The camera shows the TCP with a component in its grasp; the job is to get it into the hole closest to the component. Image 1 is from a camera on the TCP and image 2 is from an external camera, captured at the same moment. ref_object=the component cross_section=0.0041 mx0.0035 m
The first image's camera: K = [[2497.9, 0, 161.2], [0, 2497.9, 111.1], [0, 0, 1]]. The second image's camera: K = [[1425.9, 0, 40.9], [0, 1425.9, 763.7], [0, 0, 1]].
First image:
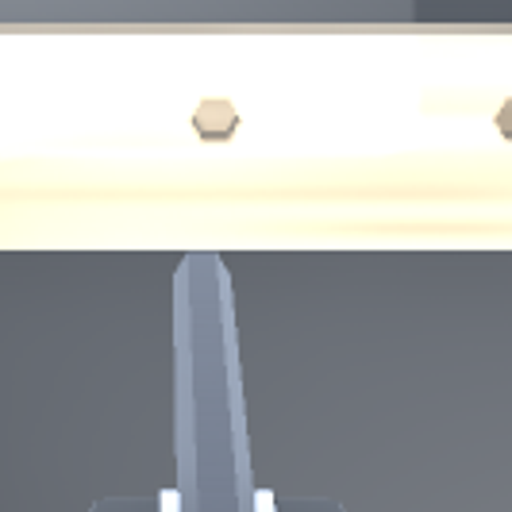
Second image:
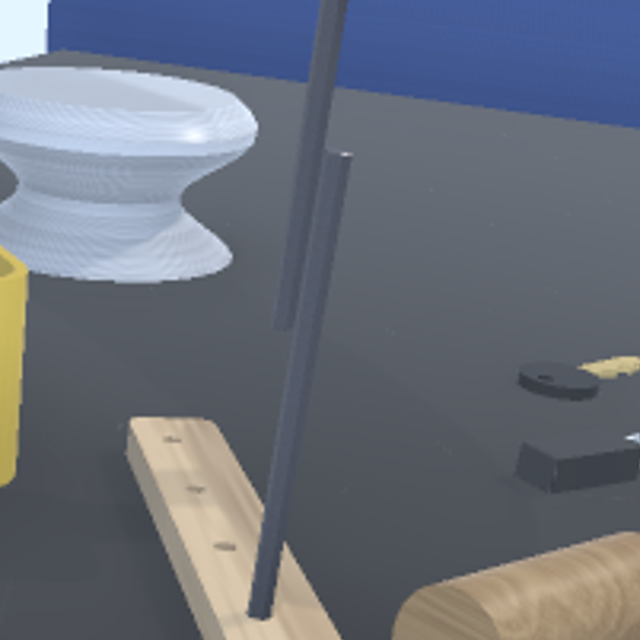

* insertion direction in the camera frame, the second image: [-0.07, 0.83, 0.55]
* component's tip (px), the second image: (281, 327)
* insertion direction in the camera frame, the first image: [0.00, -0.19, 0.98]
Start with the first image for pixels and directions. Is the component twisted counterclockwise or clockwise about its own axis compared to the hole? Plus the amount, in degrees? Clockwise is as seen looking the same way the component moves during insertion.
0 deg
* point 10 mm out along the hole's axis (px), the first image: (218, 143)
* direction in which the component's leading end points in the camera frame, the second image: [-0.07, 0.83, 0.55]
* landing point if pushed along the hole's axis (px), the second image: (246, 550)
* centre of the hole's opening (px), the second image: (224, 545)
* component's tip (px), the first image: (201, 275)
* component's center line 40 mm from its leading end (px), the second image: (325, 58)
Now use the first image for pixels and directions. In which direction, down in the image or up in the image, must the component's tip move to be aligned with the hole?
up
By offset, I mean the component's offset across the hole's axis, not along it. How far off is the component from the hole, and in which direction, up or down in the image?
4 mm down
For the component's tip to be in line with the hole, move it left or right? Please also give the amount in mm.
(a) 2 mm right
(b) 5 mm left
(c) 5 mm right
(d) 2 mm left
a
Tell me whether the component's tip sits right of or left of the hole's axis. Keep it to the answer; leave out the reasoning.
left
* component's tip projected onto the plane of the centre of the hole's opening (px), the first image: (194, 160)
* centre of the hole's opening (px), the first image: (215, 120)
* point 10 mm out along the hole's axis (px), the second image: (232, 493)
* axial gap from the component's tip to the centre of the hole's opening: 40 mm
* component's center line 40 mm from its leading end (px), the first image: (212, 455)
